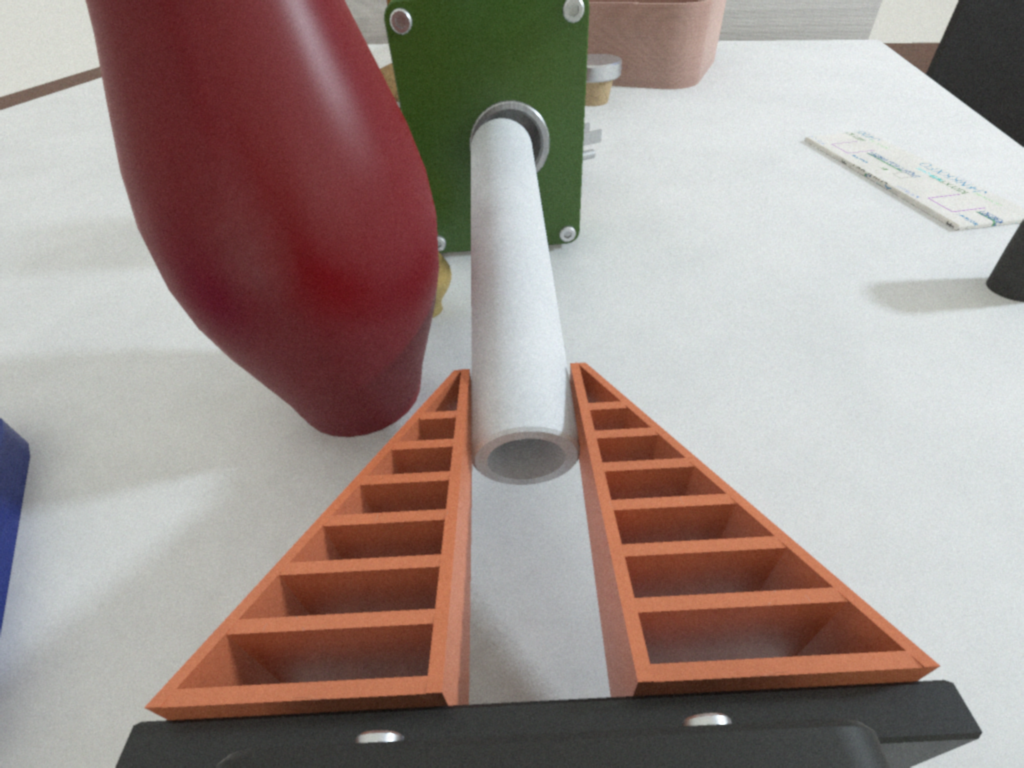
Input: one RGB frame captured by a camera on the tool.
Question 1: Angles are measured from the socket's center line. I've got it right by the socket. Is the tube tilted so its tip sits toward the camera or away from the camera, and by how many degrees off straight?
Tip toward the camera, 7°

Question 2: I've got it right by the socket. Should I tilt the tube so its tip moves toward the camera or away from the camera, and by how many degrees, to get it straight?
Tip away from the camera, 7°

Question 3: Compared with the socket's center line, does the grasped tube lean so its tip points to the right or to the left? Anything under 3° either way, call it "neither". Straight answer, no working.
neither

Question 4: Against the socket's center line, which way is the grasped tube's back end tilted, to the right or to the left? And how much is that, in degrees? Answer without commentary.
left, 1°
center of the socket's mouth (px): (510, 145)
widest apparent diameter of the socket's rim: 65 px
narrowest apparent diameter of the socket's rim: 62 px
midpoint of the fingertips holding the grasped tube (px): (520, 378)
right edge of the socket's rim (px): (540, 140)
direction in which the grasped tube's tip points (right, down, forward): [-0.06, -0.77, 0.63]
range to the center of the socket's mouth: 21.0 cm
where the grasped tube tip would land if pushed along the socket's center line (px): (501, 146)
